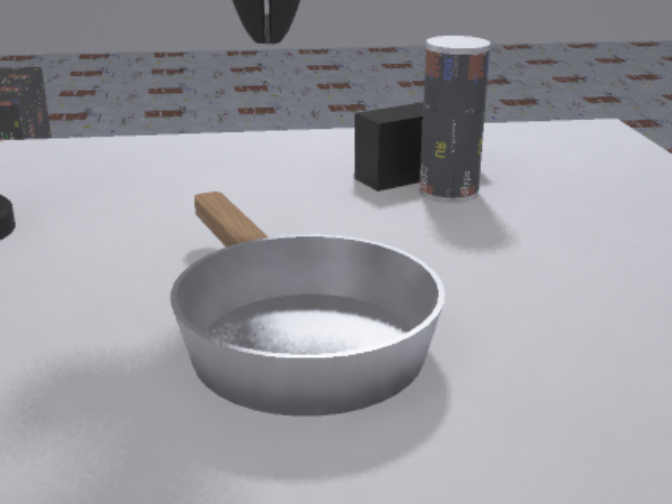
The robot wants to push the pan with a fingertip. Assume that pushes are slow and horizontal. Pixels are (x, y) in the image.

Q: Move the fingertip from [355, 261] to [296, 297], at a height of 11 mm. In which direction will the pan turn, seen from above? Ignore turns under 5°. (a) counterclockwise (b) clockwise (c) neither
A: a
